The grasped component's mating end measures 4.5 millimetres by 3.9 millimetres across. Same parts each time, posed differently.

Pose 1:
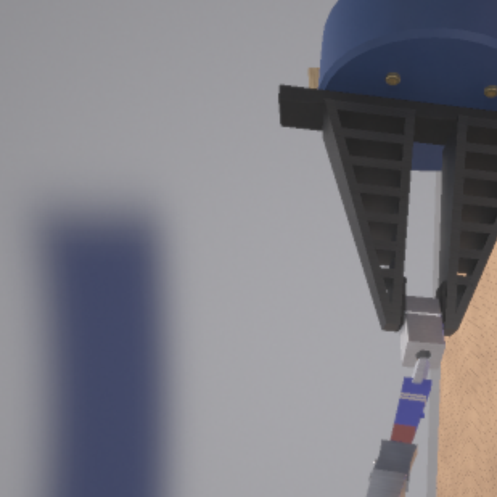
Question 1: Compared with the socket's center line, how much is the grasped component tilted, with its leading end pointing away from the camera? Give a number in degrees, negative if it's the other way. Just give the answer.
19
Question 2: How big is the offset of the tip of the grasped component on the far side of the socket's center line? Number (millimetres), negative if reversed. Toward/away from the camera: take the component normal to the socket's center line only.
-1.9
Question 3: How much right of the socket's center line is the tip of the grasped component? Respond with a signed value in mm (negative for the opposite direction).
-0.3
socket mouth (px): (423, 355)
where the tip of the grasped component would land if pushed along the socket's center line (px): (422, 351)

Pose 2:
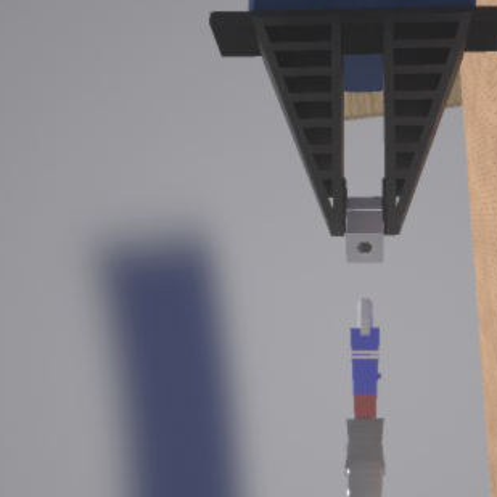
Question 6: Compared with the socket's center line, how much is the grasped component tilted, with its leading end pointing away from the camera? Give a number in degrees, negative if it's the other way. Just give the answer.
0
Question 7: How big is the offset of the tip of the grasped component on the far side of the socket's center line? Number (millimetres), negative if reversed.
0.0
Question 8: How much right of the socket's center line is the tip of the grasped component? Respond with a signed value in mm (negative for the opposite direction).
0.0
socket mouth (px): (364, 248)
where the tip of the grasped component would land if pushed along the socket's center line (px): (364, 248)
